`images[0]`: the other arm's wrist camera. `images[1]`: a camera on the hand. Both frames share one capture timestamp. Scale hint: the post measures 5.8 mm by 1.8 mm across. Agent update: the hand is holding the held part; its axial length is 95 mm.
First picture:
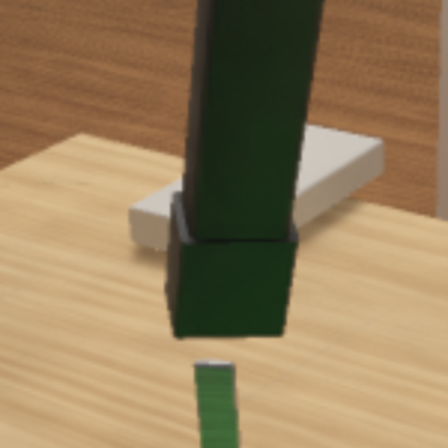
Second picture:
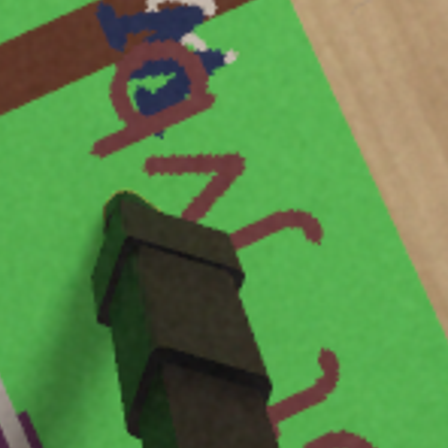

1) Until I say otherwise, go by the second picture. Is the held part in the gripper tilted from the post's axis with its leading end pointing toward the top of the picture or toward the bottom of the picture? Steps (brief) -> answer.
Leading end at [160, 256]
50 mm back along its center line: [198, 404]
If it were straight, that would be at [174, 283]
The difference has a component of 122.6 px toward the bottom of the picture
At about 10.21 px/mm, that's 122.6 / 10.21 = 12.0 mm
Its rear end leans asin(12.0 / 50) = 14° that way, so its leading end points toward the top of the picture
=> up
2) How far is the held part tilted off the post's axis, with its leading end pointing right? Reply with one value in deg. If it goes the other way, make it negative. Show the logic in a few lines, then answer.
Leading end at [160, 256]
50 mm back along its center line: [198, 404]
If it were straight, that would be at [174, 283]
The difference has a component of 24.9 px right
At about 9.97 px/mm, that's 24.9 / 9.97 = 2.5 mm
Its rear end leans asin(2.5 / 50) = 3° that way, so its leading end points left
=> -3
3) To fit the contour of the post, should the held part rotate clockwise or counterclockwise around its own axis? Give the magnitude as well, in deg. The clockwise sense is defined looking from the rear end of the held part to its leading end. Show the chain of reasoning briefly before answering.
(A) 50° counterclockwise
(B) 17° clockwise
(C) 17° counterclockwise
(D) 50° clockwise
Across its leading end, its midline runs from [103, 239] to [217, 274]
Matched to the post, that would run from [111, 223] to [209, 289]
So it's rolled about 17° counterclockwise
=> B
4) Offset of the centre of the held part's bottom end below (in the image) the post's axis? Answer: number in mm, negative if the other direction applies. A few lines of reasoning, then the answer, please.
Leading end at [160, 256], post at [146, 246]
Gap along the axis ≈ 7.6 mm
Pushed straight on, it lands at [159, 253]
Its miss has a component of 7.2 px toward the bottom of the picture
Scale that way ≈ 7.88 px/mm
Offset = 7.2 / 7.88 = 0.9 mm
=> 0.9
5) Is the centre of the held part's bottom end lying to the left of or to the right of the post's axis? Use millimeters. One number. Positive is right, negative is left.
1.6
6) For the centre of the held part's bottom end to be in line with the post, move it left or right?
left
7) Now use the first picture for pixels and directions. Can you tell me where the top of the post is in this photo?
[213, 362]
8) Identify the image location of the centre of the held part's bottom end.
[223, 313]
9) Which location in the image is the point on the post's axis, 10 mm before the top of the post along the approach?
[208, 298]
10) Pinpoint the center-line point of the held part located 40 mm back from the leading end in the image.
[254, 46]
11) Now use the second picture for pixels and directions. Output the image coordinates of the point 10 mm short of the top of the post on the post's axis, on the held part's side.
[148, 250]
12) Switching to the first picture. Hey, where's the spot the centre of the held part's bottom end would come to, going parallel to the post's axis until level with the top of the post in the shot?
[227, 361]
